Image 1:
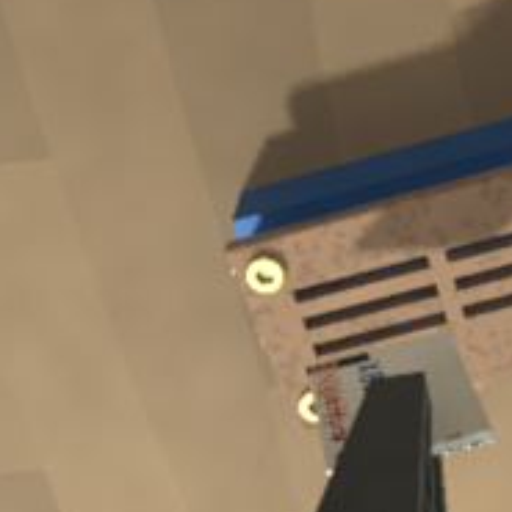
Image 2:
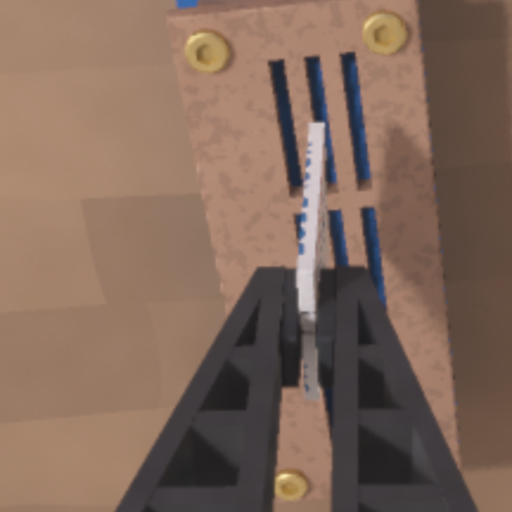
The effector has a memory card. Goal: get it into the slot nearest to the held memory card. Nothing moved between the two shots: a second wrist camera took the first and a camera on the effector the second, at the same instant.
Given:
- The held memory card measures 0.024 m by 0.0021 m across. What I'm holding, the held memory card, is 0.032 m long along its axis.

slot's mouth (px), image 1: [370, 307]
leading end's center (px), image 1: [378, 351]
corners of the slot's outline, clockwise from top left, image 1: [301, 318], [436, 283], [439, 295], [306, 330]
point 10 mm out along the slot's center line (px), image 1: [369, 333]
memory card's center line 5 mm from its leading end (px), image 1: [383, 366]
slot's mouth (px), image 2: [321, 127]
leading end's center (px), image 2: [319, 188]
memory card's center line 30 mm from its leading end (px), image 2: [309, 328]
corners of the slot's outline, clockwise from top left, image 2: [303, 56], [319, 55], [339, 193], [323, 194]
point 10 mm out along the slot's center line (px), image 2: [320, 156]
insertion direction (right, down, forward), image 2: [-0.02, -0.56, 0.83]
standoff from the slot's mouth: 17.0 mm
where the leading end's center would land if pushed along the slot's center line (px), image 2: [321, 136]
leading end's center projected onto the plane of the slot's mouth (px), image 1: [380, 305]
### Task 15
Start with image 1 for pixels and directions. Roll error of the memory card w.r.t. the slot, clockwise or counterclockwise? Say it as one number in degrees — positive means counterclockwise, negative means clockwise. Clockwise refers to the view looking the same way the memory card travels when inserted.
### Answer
-6.0
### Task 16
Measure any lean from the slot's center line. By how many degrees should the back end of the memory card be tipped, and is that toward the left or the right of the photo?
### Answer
9.4°, toward the left.
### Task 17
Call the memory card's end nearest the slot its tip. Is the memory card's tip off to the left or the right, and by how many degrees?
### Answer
The left, 9.4°
